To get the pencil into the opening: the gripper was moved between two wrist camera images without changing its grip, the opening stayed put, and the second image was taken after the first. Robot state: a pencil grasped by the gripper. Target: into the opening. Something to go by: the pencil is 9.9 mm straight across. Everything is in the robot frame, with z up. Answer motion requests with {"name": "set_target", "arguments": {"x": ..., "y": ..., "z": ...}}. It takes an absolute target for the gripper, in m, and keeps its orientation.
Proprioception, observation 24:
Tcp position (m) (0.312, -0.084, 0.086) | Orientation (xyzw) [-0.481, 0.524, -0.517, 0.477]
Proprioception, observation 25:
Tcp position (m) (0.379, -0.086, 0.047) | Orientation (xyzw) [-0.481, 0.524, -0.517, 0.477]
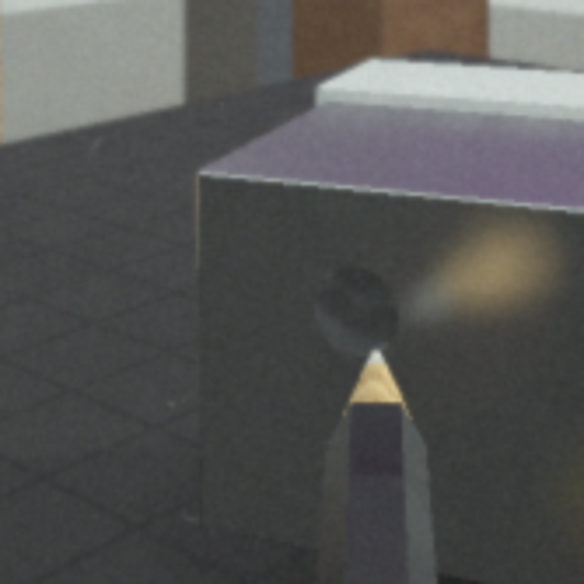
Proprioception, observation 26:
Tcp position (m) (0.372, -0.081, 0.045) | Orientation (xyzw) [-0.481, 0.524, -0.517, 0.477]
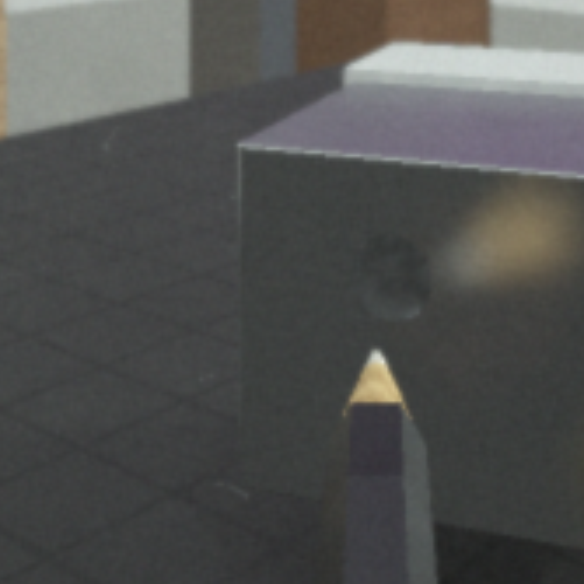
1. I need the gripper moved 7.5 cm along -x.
{"name": "set_target", "arguments": {"x": 0.297, "y": -0.081, "z": 0.045}}
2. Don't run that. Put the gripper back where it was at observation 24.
{"name": "set_target", "arguments": {"x": 0.312, "y": -0.084, "z": 0.086}}
